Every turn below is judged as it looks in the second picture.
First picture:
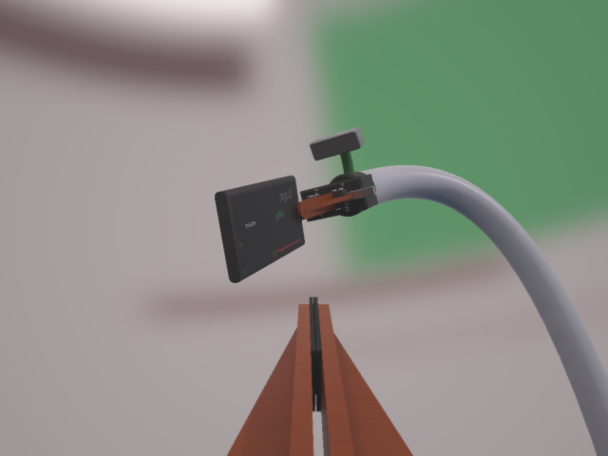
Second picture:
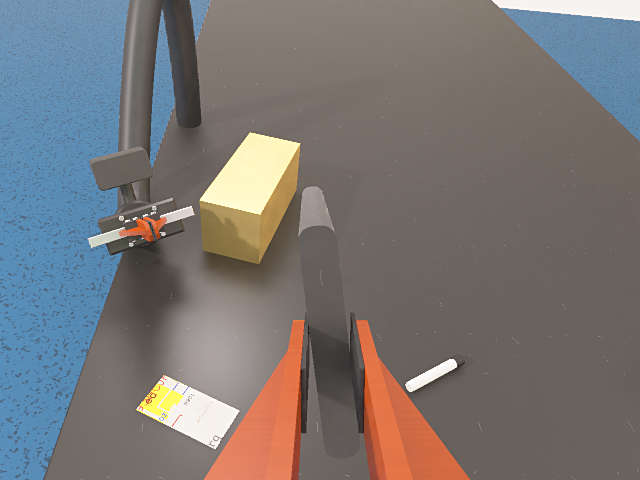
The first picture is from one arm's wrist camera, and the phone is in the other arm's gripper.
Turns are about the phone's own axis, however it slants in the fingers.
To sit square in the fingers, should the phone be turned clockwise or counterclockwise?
clockwise

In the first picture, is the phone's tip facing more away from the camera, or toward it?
toward

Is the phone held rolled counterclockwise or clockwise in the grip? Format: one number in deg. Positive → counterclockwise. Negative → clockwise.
6.8
